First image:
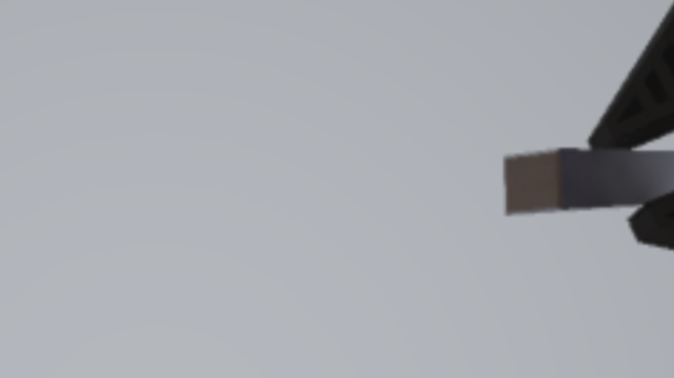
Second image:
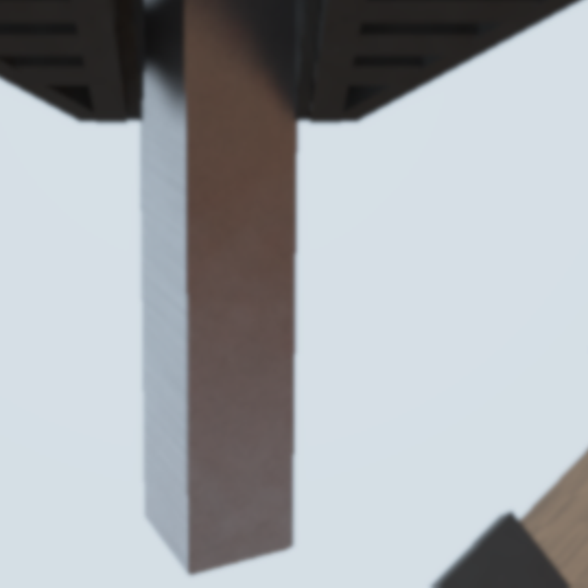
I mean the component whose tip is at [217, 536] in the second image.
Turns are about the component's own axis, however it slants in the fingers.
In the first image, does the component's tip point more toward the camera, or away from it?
toward
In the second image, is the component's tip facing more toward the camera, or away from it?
away
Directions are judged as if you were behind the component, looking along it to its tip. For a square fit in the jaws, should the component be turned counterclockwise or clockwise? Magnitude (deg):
clockwise, 25°
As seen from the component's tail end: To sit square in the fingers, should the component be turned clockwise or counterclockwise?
clockwise
